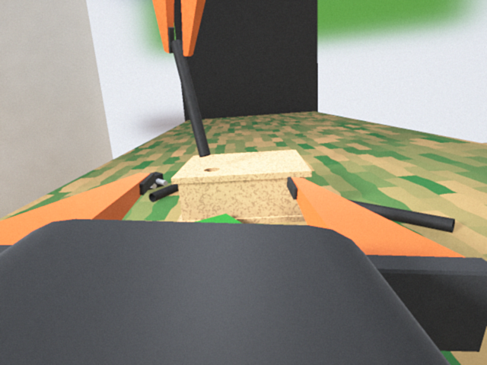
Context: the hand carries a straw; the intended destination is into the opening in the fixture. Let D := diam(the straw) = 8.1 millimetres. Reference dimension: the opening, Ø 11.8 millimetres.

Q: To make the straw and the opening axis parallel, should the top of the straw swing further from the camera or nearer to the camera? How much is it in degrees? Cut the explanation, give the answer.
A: 19° nearer
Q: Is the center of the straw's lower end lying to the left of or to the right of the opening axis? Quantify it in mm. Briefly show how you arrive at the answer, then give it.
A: Lower end at (205, 155), opening at (212, 169)
Gap along the axis ≈ 9.5 mm
Pushed straight in, it lands at (206, 169)
Its miss has a component of 5.6 px to the left
Scale that way ≈ 1.43 px/mm
Offset = 5.6 / 1.43 = 3.9 mm
So: 3.9 mm left
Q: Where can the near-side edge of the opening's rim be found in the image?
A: (212, 171)
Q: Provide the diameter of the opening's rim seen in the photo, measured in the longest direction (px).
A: 17
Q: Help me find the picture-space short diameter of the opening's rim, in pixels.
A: 4
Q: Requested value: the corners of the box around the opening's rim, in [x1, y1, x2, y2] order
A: [203, 167, 220, 171]
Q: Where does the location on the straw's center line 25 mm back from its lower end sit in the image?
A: (196, 121)
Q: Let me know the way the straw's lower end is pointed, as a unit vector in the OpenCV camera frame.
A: [0.25, 0.97, -0.06]
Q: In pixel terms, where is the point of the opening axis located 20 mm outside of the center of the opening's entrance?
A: (209, 141)
